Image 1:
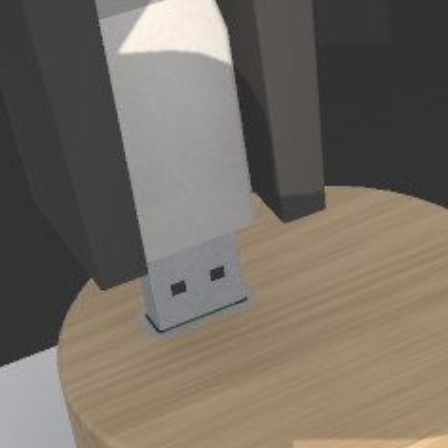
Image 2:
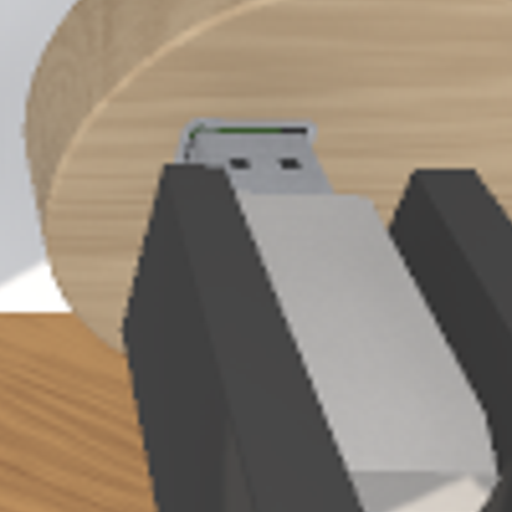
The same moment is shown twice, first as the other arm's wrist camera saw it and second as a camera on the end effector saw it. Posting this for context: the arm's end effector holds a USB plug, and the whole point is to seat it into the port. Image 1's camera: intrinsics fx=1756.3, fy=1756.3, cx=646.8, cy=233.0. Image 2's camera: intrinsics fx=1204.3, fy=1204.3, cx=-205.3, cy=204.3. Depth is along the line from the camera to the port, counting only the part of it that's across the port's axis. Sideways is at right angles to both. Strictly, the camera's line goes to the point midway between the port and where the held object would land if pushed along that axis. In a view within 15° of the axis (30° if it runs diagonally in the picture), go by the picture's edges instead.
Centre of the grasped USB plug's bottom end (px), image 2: (245, 147)
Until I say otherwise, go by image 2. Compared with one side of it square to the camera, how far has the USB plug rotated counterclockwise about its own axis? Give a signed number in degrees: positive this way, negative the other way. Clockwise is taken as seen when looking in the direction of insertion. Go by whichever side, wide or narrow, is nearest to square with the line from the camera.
-31
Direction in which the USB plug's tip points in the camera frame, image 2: [0.02, -0.64, 0.76]
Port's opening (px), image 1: (196, 306)
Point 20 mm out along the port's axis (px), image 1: (174, 180)
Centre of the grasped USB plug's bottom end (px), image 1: (196, 306)
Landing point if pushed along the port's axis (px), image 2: (244, 146)
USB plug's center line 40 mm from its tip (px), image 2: (370, 436)
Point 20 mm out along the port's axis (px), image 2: (299, 271)
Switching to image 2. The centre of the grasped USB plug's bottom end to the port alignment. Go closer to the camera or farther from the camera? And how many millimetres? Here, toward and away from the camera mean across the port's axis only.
Closer, 0.1 mm
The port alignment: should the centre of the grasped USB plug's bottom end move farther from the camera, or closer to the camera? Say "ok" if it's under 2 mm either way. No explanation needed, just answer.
ok
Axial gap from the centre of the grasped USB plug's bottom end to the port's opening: 0.2 mm
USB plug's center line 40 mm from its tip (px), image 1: (148, 39)
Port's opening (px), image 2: (245, 145)
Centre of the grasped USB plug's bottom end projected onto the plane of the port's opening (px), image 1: (197, 307)
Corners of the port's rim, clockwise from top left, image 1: (143, 314), (232, 280), (249, 299), (159, 334)
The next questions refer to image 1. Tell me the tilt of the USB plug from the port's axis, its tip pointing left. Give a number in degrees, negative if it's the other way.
0
